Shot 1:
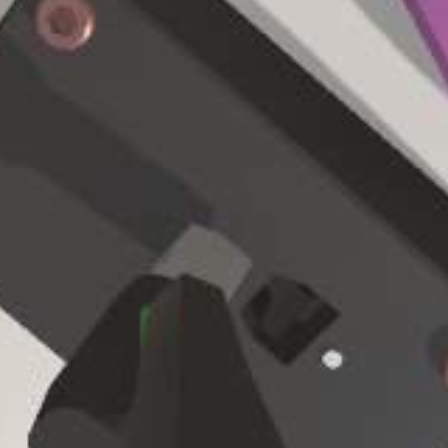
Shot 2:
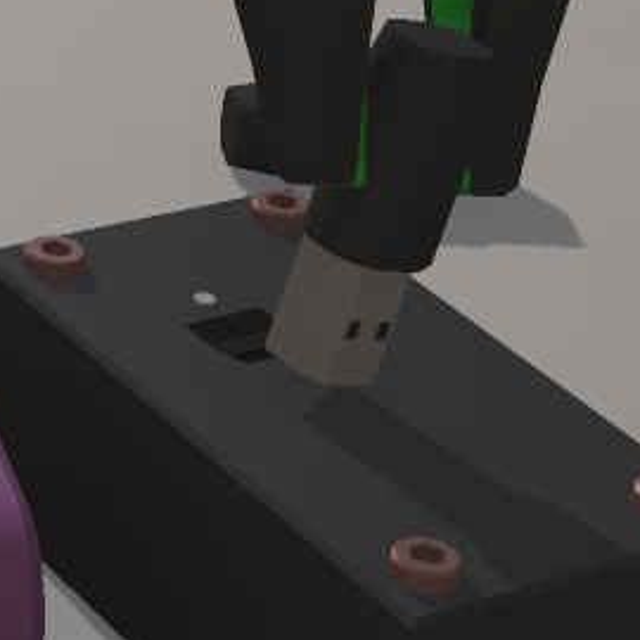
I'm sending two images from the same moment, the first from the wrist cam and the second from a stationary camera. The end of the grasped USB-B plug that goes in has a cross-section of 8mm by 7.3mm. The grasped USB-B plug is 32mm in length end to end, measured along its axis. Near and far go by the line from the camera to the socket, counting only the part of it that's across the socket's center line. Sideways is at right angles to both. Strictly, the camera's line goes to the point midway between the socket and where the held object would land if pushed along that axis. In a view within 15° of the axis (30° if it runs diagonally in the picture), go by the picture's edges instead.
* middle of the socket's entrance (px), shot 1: [285, 317]
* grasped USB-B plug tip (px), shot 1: [205, 260]
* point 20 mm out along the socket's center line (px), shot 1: [251, 401]
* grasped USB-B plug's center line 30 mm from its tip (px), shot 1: [86, 437]
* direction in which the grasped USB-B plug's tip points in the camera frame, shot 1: [0.38, -0.56, 0.74]
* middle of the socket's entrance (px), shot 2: [248, 336]
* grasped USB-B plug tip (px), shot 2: [321, 369]
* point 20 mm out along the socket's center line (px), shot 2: [278, 142]
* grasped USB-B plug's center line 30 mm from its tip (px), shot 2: [431, 60]
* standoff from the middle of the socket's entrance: 2.5 mm
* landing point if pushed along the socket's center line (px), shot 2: [317, 392]
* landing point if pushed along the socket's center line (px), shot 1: [210, 251]
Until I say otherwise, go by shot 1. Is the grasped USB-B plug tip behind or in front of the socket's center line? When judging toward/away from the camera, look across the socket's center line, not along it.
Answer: in front
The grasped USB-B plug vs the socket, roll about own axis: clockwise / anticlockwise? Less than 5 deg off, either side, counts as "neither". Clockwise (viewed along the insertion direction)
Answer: neither
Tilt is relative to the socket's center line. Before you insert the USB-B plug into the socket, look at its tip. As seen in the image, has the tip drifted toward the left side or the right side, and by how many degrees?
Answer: The right side, 3 degrees
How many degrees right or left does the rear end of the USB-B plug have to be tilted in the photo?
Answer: 3° right.
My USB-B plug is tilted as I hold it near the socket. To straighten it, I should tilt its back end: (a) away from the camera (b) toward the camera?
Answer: b
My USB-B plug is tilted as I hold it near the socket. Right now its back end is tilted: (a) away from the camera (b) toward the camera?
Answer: a
